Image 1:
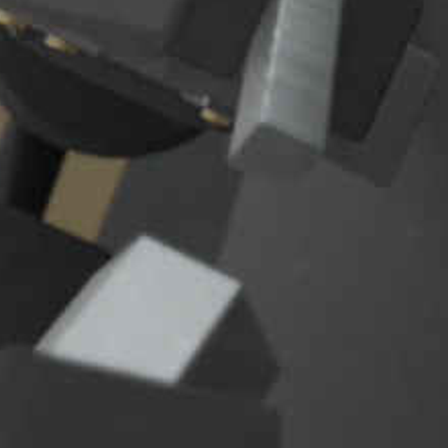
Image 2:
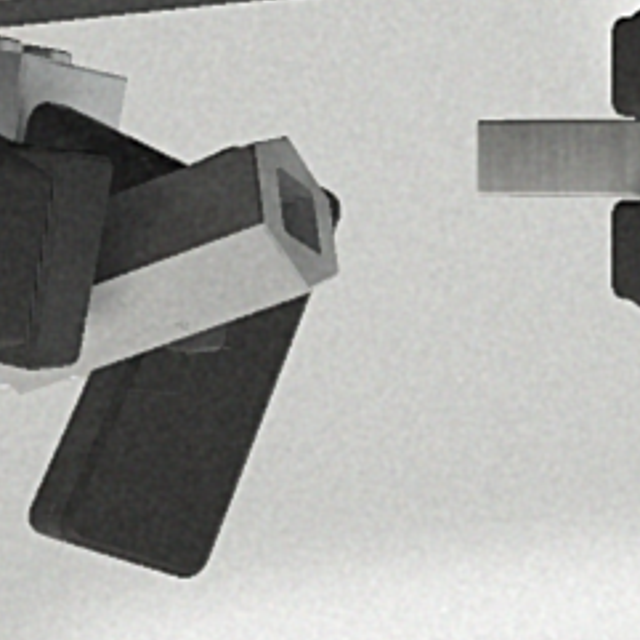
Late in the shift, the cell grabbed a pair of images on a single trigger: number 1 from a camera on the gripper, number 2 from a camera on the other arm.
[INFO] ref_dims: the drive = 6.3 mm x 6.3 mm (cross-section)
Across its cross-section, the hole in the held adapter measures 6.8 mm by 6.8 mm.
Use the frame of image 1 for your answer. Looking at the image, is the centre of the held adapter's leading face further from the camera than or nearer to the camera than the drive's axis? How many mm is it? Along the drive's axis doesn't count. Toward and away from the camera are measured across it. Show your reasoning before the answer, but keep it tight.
Image 1: leading end at [187, 319], drive at [276, 157]
Image 2: leading end at [298, 210], drive at [491, 157]
Let g be the gap along the axis, d the offset away from image 1's camera, and s the offset to the right in image 1
s ≈ -4.6 mm
In image 1 it looks 12.5 mm out along the axis: 0.73 g + 0.68 d + 0.02 s = 12.5
In image 2 it looks 17.1 mm out along the axis: 0.93 g + 0.34 d - 0.13 s = 17.1
Solving: g = 18.1 mm, d = -0.9 mm
Final answer: 0.9 mm nearer
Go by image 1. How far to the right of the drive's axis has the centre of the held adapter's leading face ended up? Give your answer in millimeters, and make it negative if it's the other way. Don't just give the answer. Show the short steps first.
Leading end at [187, 319], drive at [276, 157]
Gap along the axis ≈ 18.1 mm
Pushed straight on, it lands at [223, 140]
Its miss has a component of 55.1 px to the left
Scale that way ≈ 11.87 px/mm
Offset = 55.1 / 11.87 = 4.6 mm
Final answer: -4.6
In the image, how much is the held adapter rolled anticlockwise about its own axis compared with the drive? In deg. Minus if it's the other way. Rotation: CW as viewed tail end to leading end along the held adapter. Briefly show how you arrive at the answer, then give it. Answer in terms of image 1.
Across its leading end, its midline runs from [102, 275] to [277, 365]
Matched to the drive, that would run from [109, 252] to [266, 386]
So it's rolled about 23° anticlockwise
Final answer: 23
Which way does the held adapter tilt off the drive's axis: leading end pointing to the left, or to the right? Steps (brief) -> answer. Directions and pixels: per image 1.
Leading end at [187, 319]
10 mm back along its center line: [113, 423]
If it were straight, that would be at [162, 443]
The difference has a component of 52.3 px to the left
At about 14.82 px/mm, that's 52.3 / 14.82 = 3.5 mm
Its tail end leans asin(3.5 / 10) = 20° that way, so its leading end points to the right
Final answer: Right
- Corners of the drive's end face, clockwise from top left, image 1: [260, 120], [327, 151], [290, 193], [226, 163]
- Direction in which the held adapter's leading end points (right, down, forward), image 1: [0.48, -0.47, 0.74]
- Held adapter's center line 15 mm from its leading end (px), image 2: [152, 264]
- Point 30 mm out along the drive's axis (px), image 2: [188, 157]
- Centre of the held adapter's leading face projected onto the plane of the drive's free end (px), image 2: [487, 213]
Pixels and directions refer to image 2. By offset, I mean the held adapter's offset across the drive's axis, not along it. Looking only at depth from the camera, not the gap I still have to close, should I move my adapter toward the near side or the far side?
Toward the far side.
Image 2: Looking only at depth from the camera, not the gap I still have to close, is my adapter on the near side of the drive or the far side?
It's on the near side.
